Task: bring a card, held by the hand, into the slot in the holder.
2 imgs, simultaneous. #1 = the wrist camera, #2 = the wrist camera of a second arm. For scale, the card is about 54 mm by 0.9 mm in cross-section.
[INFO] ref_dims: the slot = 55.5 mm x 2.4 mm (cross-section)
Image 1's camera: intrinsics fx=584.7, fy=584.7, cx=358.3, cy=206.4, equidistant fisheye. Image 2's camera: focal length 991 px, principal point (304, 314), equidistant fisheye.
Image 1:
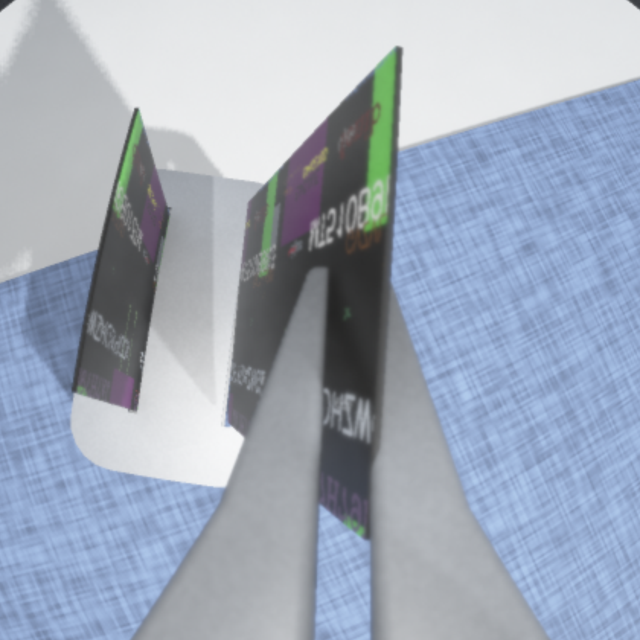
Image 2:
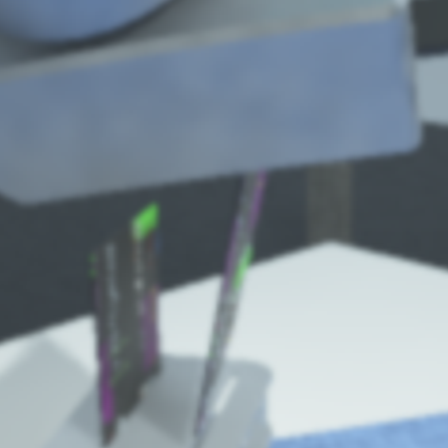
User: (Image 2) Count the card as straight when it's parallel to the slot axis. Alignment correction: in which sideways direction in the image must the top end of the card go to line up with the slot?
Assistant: Left

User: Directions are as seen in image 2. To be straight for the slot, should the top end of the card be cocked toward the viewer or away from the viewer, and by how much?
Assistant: Away from the viewer, 12°

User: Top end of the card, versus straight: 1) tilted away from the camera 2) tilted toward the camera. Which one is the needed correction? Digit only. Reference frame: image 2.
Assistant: 1

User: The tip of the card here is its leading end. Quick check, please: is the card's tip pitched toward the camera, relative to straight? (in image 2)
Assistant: No

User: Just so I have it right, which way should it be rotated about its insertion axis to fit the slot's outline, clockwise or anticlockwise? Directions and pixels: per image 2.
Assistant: Clockwise

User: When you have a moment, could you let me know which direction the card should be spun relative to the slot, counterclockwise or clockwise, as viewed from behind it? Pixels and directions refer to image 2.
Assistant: Clockwise

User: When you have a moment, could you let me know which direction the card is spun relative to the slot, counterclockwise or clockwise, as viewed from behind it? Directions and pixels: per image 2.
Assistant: Counterclockwise
